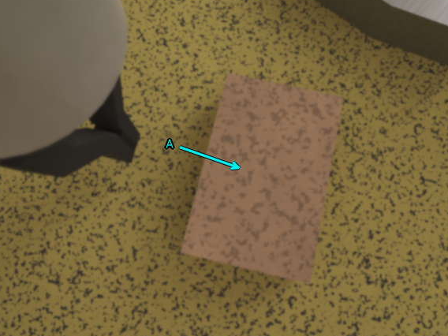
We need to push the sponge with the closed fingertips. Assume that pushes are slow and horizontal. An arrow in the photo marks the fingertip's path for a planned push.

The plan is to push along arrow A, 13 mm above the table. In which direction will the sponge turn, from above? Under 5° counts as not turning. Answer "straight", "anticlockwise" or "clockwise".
straight
